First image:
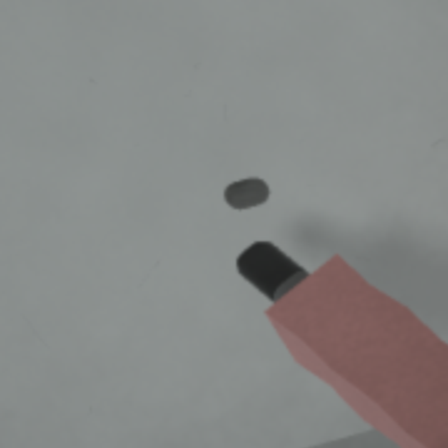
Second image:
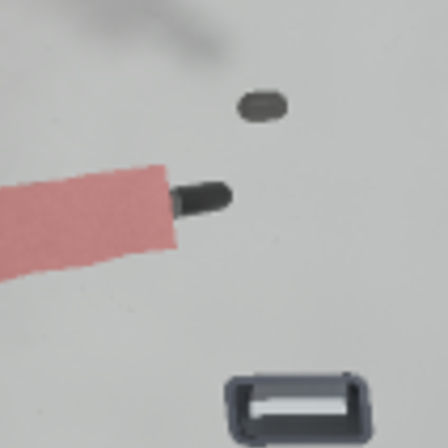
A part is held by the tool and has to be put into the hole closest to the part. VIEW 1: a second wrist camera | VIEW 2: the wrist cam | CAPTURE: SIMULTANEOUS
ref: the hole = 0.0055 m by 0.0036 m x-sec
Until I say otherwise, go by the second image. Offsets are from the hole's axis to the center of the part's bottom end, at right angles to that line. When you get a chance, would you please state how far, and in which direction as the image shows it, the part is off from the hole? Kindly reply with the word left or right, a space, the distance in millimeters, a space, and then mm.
left 2 mm
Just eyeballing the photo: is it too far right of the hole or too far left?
It's too far left.
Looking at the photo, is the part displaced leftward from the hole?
Yes
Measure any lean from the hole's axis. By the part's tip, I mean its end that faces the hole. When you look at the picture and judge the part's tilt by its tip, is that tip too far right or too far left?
The tip is too far right.
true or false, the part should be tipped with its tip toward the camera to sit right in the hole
true
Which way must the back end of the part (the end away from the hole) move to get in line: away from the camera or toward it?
Away from the camera
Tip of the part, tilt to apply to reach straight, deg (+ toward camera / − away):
4.6°
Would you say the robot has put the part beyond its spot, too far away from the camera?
Yes
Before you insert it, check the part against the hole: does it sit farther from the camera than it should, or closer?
Farther
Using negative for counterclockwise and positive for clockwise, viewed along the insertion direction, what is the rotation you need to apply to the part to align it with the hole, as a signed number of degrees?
+8.9°
